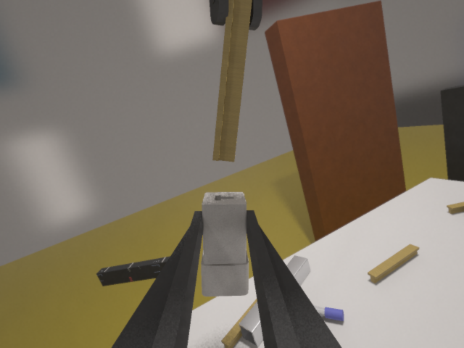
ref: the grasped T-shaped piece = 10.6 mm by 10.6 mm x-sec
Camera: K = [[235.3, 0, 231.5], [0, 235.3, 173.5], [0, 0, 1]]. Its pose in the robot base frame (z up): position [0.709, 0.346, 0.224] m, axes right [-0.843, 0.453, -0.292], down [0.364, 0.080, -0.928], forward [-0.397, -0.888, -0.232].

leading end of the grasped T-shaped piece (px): (224, 160)
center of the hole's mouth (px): (224, 197)
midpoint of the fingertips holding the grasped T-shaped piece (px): (236, 26)
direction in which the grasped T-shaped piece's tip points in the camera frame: [-0.11, 0.98, 0.16]
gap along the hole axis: 25 mm
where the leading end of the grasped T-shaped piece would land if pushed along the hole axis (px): (224, 207)
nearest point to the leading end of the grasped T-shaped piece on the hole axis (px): (223, 156)
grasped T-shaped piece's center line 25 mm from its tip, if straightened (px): (223, 109)

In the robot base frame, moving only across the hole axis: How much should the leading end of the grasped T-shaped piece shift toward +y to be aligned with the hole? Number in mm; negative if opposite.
-16

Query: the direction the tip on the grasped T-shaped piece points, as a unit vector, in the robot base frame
[0.38, -0.11, -0.92]

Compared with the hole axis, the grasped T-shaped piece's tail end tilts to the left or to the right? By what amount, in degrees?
6.4° right

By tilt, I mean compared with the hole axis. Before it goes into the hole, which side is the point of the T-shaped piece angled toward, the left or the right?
It's angled toward the left.

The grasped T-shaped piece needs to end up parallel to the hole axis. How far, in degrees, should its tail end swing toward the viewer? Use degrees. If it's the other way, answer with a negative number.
1.4

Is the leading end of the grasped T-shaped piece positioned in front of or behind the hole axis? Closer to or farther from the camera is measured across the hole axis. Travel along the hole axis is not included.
in front

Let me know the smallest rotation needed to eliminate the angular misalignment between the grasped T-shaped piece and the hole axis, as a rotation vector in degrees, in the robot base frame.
[2, 6, 0]

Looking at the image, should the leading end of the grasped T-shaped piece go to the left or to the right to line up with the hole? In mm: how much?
0 mm

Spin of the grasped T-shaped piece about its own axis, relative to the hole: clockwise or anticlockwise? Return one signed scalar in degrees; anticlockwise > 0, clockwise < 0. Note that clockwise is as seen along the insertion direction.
-3.7
